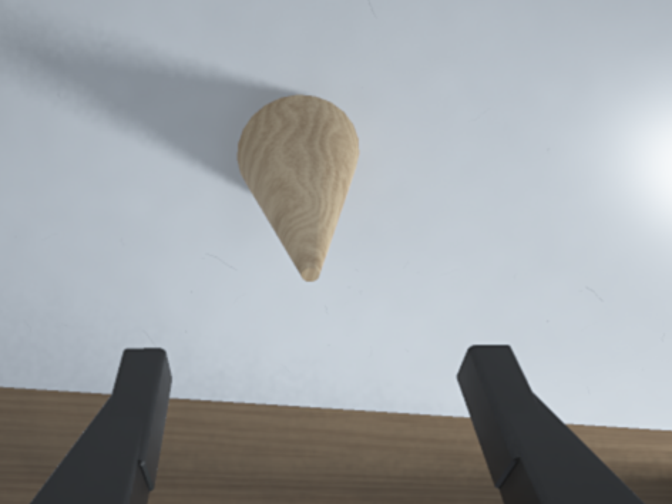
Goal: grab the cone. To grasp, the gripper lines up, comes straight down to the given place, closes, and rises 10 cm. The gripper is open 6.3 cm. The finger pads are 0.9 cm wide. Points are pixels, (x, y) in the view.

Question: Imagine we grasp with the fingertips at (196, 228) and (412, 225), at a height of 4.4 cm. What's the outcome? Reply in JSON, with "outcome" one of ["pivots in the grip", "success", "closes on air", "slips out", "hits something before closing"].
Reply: {"outcome": "success"}
